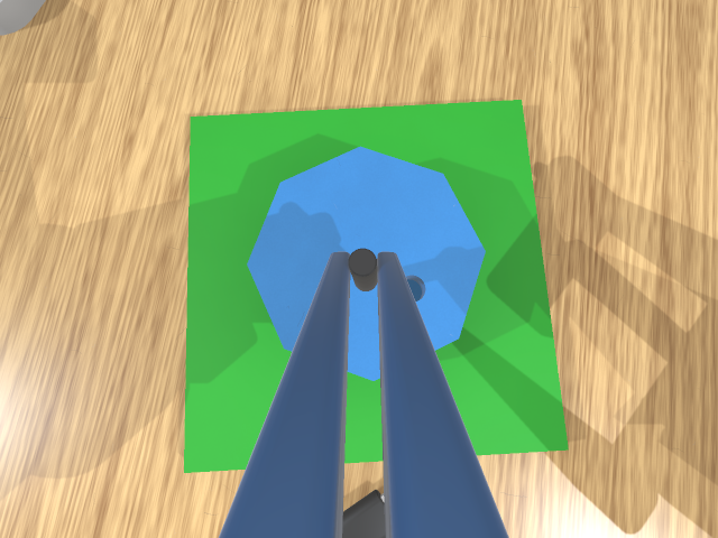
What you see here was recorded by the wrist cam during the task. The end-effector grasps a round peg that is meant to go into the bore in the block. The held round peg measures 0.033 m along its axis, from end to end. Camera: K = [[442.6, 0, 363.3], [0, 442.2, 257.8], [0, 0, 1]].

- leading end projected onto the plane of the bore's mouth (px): (365, 285)
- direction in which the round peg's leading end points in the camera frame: [0.04, 0.22, 0.98]
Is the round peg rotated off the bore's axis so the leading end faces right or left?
right
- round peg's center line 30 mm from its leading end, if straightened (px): (366, 266)
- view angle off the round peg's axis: 10 deg
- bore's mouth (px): (411, 288)
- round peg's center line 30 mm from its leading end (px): (362, 263)
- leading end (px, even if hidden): (365, 280)
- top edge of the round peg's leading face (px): (365, 269)
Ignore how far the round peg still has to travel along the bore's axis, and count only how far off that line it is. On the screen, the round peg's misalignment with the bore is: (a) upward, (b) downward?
(a) upward
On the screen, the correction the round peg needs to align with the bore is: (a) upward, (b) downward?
(b) downward
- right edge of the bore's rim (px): (425, 288)
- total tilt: 3 deg
